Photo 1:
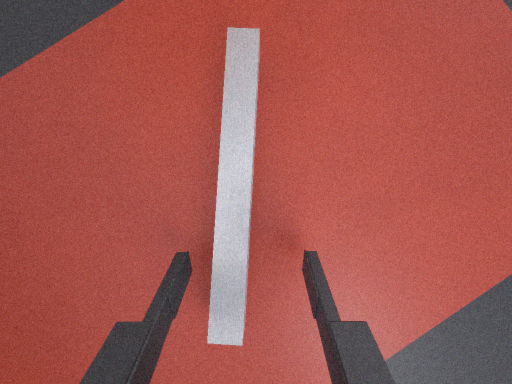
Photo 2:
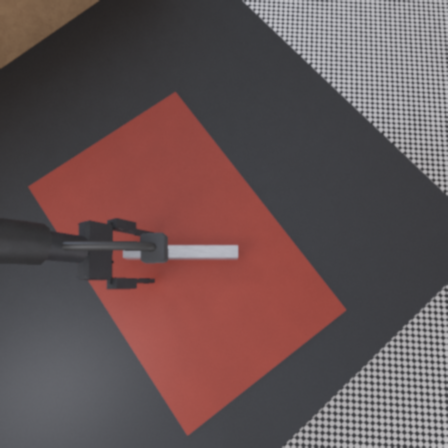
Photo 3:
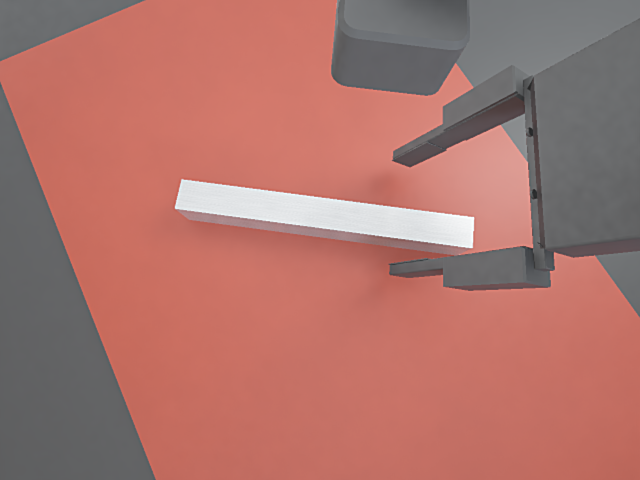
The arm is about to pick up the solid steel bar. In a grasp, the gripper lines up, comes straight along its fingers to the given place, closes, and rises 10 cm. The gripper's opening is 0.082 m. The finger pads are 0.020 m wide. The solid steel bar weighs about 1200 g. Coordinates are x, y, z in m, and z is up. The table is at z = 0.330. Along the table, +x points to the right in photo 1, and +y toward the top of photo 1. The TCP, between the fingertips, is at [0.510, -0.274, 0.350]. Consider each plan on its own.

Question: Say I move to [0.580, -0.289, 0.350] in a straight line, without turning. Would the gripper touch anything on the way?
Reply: Yes

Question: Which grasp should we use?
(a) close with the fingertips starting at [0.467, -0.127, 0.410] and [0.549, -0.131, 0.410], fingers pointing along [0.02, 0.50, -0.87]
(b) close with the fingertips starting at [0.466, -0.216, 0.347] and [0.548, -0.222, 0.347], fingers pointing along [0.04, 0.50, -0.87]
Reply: (b)

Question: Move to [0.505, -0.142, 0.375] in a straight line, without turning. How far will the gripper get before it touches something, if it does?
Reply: All the way
